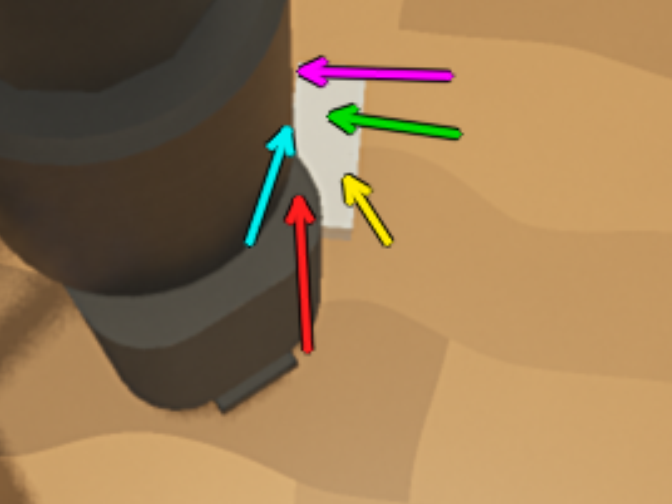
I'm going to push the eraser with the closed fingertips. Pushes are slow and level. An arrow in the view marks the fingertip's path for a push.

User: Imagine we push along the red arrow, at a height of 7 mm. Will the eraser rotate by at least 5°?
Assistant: Yes
